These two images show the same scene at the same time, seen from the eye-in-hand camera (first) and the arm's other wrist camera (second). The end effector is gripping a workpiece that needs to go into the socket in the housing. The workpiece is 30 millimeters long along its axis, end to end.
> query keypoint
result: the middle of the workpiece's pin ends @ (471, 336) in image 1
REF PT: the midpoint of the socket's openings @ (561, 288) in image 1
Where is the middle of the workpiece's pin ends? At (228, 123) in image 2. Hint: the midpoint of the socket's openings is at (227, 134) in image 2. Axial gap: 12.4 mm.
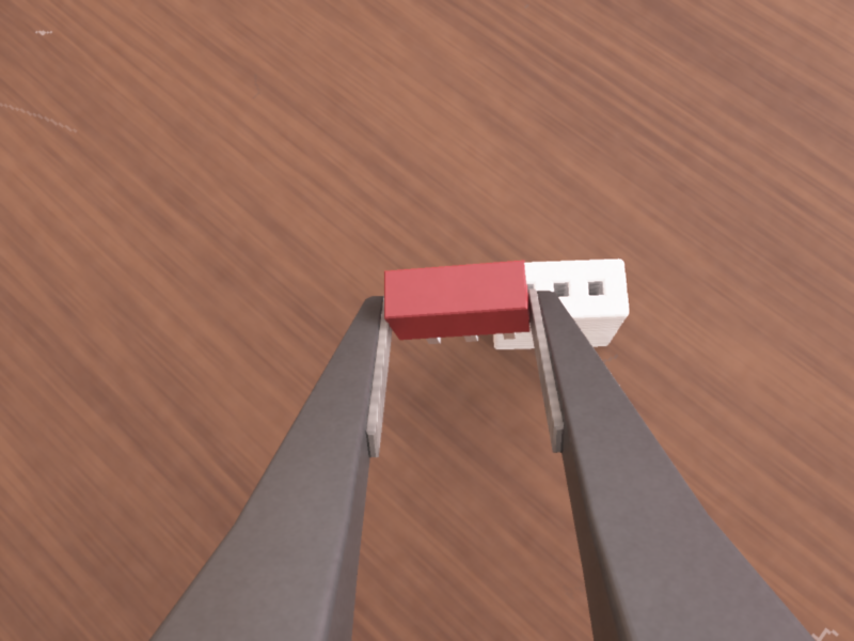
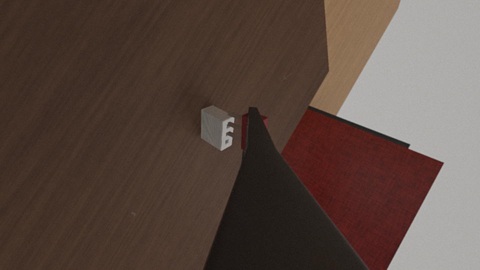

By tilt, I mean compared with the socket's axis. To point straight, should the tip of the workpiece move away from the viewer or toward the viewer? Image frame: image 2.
toward
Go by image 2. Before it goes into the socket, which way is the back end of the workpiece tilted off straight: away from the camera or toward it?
The back end is tilted 4° toward the camera.
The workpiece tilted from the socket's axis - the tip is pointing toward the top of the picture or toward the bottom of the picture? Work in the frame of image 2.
down
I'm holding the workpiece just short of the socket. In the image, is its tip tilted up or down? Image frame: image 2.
Down
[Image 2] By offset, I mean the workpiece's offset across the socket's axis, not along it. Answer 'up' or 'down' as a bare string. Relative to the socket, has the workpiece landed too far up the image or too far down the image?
up
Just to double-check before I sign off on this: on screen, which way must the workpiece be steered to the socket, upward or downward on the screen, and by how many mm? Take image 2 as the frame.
Downward, 7.6 mm
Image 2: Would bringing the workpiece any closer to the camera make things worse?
Yes
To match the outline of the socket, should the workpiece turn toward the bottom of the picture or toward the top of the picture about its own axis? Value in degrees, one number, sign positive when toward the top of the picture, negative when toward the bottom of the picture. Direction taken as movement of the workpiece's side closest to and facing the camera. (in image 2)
0
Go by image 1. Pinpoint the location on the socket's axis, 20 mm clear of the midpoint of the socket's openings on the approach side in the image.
(572, 255)
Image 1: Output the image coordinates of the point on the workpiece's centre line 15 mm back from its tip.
(463, 314)
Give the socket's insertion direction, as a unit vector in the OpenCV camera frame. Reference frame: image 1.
[0.05, 0.30, 0.95]
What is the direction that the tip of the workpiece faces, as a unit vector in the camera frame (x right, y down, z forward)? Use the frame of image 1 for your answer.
[0.16, 0.29, 0.94]
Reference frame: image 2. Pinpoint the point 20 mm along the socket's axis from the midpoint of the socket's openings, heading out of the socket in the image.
(245, 144)
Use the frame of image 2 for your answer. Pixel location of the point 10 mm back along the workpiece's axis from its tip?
(239, 127)
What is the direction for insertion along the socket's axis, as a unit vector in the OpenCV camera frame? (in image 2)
[-0.75, -0.42, 0.50]
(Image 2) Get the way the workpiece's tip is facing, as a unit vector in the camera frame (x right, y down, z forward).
[-0.76, -0.33, 0.56]
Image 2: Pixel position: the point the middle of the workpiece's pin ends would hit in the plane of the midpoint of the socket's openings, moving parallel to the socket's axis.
(216, 116)
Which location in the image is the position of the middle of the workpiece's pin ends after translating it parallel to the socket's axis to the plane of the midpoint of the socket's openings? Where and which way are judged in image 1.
(471, 351)
